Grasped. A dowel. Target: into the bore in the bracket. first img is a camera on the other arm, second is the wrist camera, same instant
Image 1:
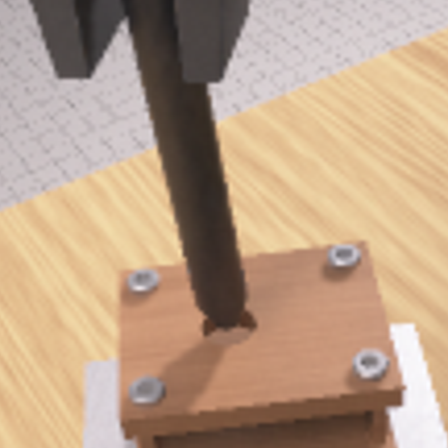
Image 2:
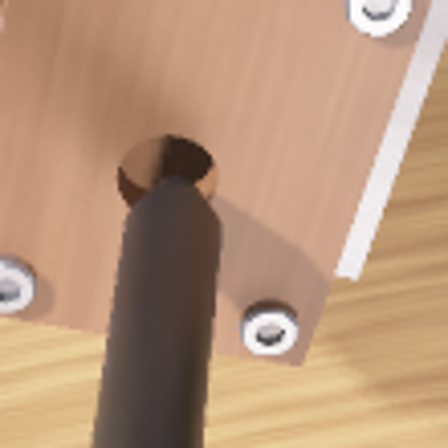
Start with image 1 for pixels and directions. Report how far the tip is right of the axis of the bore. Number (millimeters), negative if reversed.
0
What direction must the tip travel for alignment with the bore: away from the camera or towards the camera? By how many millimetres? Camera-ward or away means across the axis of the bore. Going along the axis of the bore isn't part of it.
1 mm away
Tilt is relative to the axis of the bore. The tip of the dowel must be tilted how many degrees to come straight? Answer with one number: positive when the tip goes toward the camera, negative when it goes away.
-5°
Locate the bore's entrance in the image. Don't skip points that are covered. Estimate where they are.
(228, 325)
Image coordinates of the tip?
(226, 322)
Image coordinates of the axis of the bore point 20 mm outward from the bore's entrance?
(219, 247)
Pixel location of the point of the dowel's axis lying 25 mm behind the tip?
(203, 215)
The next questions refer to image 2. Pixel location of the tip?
(177, 194)
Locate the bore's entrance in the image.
(167, 179)
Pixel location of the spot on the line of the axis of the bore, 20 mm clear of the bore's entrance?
(171, 292)
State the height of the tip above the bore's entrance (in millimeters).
2
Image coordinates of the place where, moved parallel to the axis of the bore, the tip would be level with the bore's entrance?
(177, 183)
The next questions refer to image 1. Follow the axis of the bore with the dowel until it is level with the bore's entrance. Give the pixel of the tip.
(227, 330)
